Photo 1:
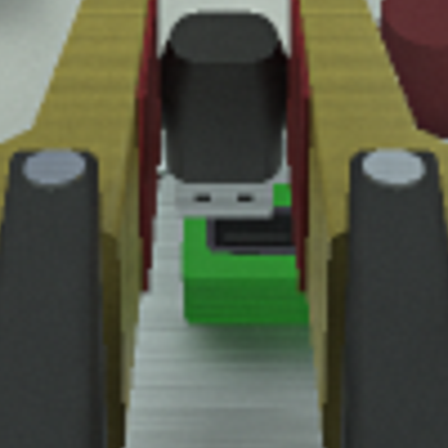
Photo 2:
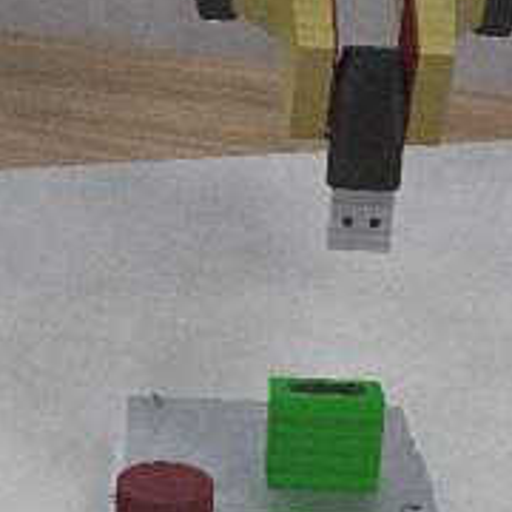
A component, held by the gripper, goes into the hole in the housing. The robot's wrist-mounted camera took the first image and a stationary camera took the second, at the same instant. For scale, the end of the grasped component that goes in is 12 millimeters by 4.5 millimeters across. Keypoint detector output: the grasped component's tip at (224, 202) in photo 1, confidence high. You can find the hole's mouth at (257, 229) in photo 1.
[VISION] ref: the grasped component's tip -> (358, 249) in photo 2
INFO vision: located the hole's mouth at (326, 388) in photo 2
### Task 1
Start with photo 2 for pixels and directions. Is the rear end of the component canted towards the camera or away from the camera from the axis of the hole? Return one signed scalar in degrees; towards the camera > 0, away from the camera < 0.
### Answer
1
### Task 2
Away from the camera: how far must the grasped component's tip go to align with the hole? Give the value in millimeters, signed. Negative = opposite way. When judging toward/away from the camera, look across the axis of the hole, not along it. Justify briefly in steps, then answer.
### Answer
Photo 2: tip at (358, 249), hole at (326, 388)
Photo 1: tip at (224, 202), hole at (257, 229)
Let g be the gap along the axis, d the offset away from photo 2's camera, and s the offset to the right in photo 2
s ≈ 4.1 mm
In photo 2 it looks 27.1 mm out along the axis: 0.96 g + 0.27 d = 27.1
In photo 1 it looks 3.1 mm out along the axis: 0.39 g - 0.92 d + 0.03 s = 3.1
Solving: g = 26.0 mm, d = 7.8 mm
Answer: -7.8
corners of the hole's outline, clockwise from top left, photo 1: (214, 212), (299, 213), (300, 247), (213, 246)
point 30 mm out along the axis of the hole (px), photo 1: (262, 132)
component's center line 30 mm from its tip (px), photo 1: (224, 76)
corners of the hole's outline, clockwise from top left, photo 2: (293, 383), (358, 386), (360, 393), (295, 391)
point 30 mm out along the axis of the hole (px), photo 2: (337, 234)
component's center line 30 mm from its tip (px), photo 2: (370, 91)
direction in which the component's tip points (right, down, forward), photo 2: [-0.07, 0.93, 0.37]
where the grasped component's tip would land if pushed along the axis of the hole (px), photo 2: (348, 379)
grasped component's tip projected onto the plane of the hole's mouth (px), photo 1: (223, 280)
